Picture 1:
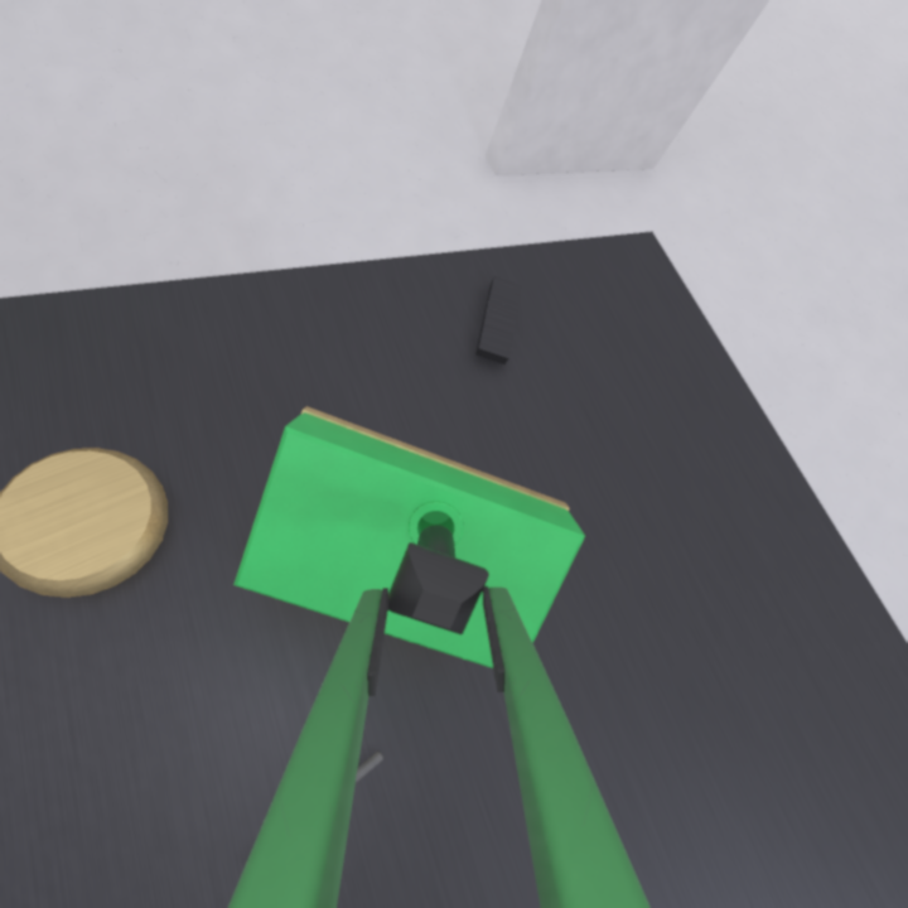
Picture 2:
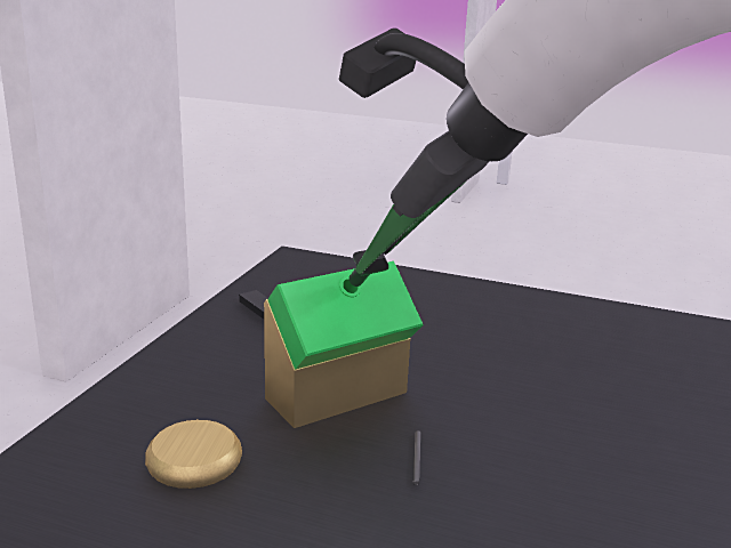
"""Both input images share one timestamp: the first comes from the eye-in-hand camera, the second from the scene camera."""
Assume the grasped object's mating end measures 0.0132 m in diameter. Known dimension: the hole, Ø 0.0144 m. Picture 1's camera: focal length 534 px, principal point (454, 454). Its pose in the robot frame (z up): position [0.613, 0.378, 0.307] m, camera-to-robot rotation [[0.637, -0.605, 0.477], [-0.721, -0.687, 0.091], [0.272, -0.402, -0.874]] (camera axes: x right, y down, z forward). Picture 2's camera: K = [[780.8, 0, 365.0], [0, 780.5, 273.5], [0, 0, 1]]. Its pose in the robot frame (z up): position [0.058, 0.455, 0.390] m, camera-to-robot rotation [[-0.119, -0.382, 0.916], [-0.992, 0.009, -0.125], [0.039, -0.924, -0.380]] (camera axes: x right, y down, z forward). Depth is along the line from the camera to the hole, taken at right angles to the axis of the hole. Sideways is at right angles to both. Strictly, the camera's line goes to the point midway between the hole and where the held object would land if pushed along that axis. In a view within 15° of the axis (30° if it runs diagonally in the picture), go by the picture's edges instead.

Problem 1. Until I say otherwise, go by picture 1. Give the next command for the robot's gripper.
It's lined up and straight, so guide it straight in.
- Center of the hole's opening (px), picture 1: (435, 528)
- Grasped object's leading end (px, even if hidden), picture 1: (436, 541)
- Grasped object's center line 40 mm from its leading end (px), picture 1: (436, 598)
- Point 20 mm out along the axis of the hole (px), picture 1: (436, 551)
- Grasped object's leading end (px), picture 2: (355, 280)
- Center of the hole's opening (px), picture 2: (350, 286)
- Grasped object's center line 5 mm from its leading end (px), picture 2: (357, 277)
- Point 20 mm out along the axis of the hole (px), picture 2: (359, 275)
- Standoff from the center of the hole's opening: 11.4 mm
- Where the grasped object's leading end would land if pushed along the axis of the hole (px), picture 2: (350, 286)
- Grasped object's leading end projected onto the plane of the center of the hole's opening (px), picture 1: (435, 528)
